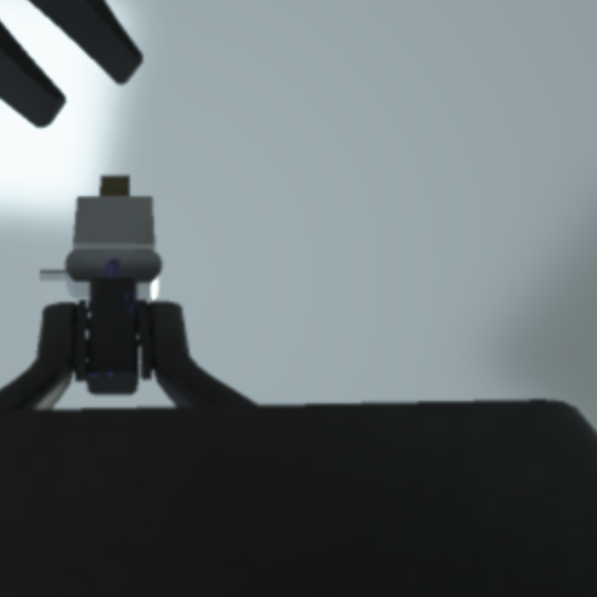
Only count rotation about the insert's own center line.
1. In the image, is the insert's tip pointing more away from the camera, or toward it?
Away
